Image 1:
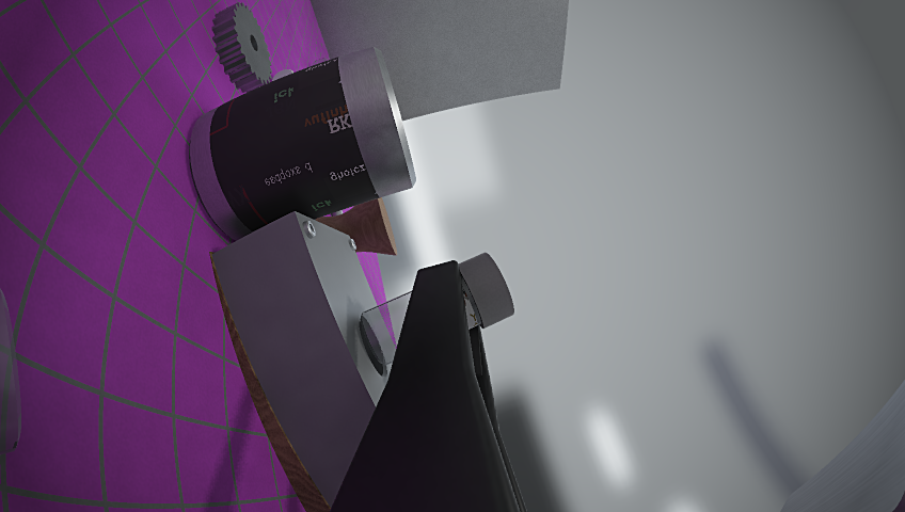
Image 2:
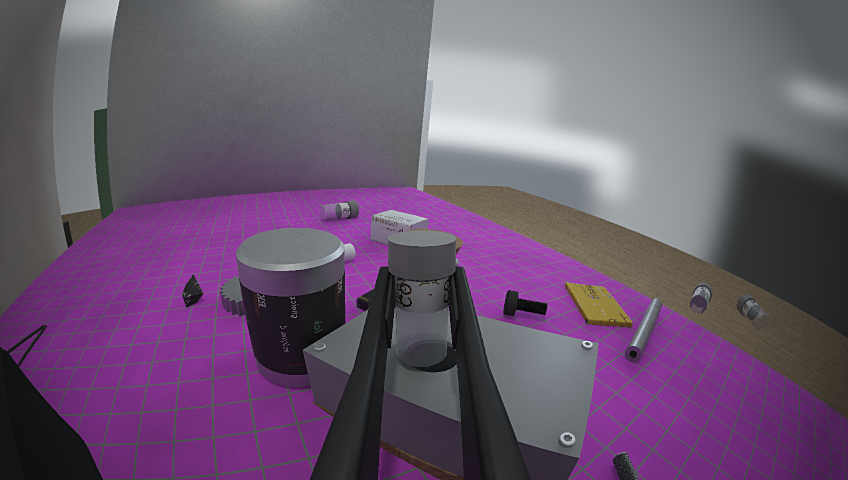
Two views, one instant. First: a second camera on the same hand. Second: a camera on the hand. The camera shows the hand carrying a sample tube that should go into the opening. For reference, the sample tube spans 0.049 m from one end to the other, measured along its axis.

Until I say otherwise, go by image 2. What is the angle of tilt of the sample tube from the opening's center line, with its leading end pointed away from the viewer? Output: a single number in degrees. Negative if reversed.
-2
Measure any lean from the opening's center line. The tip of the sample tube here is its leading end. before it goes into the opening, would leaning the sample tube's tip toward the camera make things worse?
yes
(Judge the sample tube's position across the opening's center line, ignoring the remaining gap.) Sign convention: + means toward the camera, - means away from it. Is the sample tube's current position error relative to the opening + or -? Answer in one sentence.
The error is +.
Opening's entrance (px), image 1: (373, 347)
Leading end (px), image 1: (372, 339)
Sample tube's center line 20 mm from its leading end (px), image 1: (423, 317)
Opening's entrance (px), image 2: (433, 354)
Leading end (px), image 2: (421, 354)
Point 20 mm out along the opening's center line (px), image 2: (434, 313)
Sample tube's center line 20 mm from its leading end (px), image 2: (421, 310)
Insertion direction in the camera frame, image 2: [0.00, 0.95, 0.31]
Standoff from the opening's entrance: 1.6 mm
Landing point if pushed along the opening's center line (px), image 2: (421, 357)
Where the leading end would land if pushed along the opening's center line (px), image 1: (368, 341)
